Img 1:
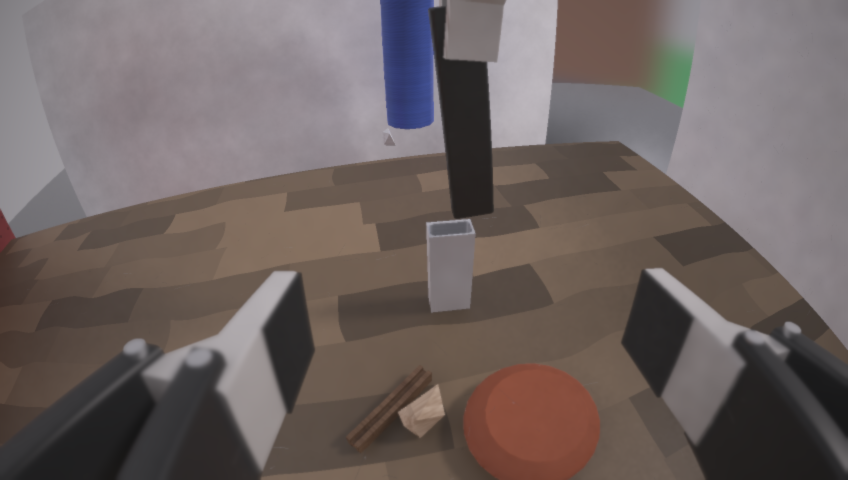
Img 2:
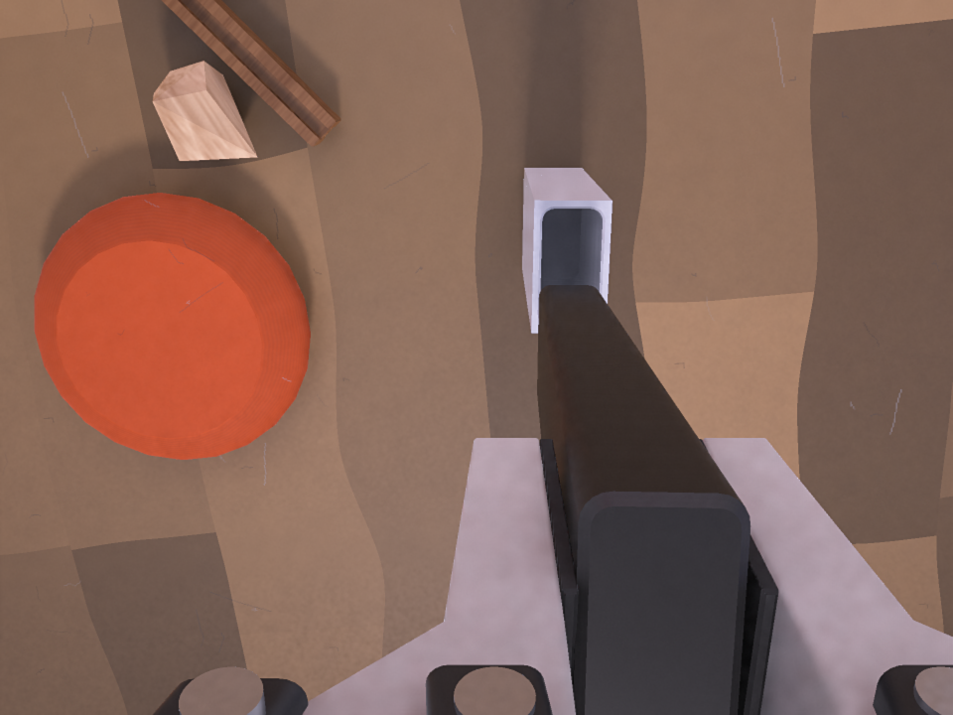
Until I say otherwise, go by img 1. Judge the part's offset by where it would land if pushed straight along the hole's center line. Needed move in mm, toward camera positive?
2 mm
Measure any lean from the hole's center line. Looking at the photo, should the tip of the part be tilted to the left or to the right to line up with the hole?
To the left.
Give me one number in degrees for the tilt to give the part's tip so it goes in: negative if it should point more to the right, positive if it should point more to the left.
+5°
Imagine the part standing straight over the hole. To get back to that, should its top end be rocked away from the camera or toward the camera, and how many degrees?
Away from the camera, 3 degrees.
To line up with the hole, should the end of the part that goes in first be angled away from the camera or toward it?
toward
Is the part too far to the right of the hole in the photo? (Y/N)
Y
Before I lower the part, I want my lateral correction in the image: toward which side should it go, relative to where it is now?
The left.
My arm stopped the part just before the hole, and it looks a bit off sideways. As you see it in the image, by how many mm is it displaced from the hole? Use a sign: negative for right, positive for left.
-13 mm
